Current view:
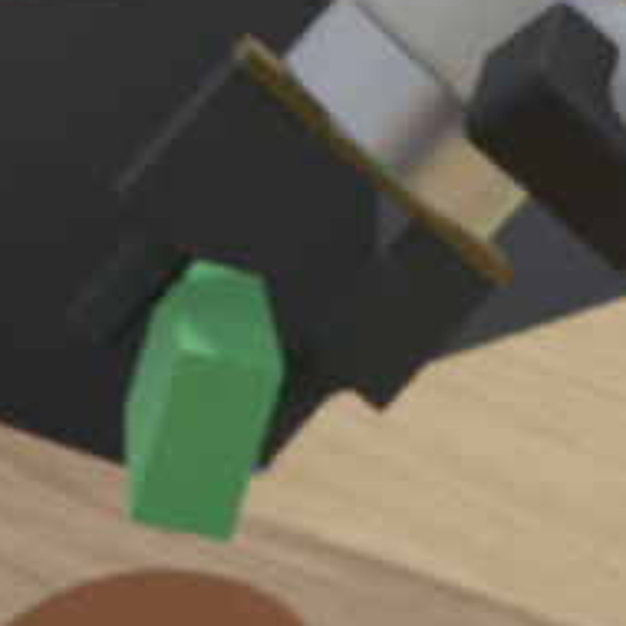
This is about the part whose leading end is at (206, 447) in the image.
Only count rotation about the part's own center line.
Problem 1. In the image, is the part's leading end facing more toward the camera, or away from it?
Toward
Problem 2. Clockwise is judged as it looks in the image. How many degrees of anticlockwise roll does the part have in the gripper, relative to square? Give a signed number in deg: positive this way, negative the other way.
25
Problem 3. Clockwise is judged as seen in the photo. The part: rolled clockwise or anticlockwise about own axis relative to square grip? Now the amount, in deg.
Anticlockwise, 25 degrees
